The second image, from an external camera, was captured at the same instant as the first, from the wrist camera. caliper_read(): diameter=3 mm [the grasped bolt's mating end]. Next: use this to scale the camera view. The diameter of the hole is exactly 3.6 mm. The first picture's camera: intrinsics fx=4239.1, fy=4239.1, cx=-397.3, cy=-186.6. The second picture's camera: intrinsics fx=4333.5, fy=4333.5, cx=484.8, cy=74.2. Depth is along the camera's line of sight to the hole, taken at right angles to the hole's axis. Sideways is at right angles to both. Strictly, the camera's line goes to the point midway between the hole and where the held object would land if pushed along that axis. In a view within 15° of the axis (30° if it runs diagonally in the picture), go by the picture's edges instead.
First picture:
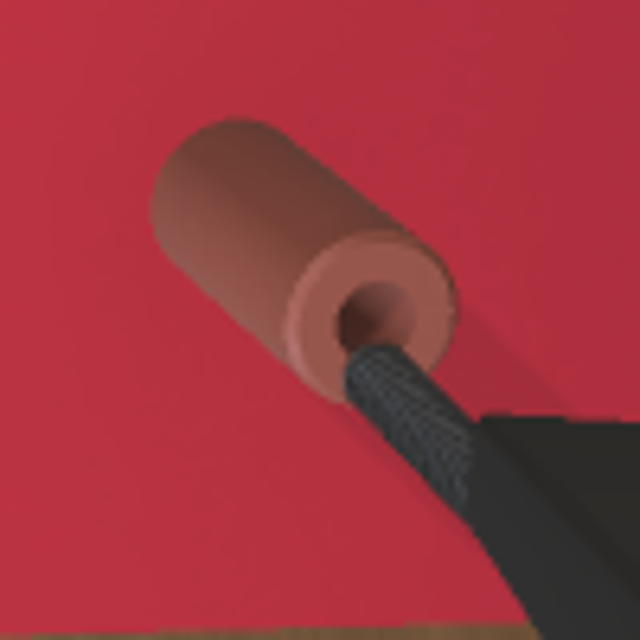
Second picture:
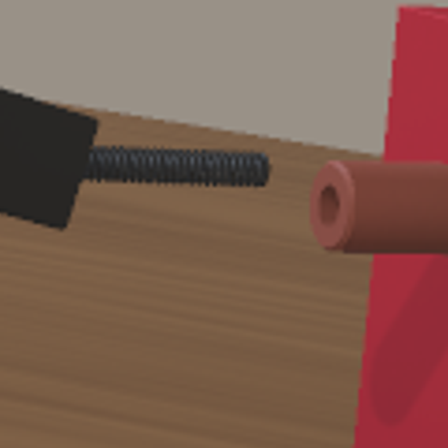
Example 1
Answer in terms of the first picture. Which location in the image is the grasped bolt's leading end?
[374, 373]
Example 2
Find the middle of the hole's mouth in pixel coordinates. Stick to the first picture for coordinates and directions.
[375, 321]
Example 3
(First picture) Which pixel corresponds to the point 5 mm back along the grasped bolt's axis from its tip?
[426, 427]
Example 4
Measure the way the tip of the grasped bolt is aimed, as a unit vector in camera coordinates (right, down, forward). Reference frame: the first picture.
[-0.23, -0.29, 0.93]
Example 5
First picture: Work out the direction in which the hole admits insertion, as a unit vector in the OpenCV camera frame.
[-0.23, -0.22, 0.95]
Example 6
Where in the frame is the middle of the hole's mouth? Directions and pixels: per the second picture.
[328, 206]
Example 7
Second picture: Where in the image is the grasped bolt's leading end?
[263, 169]
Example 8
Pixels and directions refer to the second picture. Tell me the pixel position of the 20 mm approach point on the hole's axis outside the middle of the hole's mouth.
[107, 200]
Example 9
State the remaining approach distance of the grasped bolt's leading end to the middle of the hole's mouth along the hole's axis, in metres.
0.0064 m
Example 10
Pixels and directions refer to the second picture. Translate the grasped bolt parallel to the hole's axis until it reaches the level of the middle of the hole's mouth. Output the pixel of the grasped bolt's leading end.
[333, 171]
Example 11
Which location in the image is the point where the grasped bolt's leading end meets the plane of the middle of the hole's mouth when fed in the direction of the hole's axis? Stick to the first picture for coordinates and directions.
[311, 318]
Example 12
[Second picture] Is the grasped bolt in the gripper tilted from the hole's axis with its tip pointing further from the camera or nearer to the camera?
nearer
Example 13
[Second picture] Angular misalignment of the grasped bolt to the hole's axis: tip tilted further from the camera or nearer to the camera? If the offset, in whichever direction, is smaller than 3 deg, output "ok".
nearer
